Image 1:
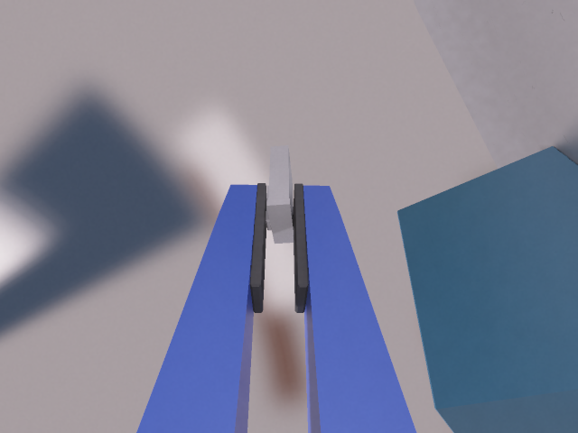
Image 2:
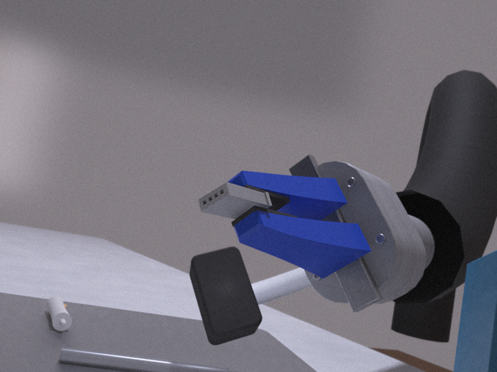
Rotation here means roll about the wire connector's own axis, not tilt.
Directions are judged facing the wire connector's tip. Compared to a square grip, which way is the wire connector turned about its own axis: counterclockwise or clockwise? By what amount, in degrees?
clockwise, 6.6 deg
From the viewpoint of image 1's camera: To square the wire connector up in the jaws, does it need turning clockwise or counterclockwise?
clockwise
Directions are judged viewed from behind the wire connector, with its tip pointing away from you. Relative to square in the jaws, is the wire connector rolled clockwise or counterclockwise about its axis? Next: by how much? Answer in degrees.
counterclockwise, 6.6 deg
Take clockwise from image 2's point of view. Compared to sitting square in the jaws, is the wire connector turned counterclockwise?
no
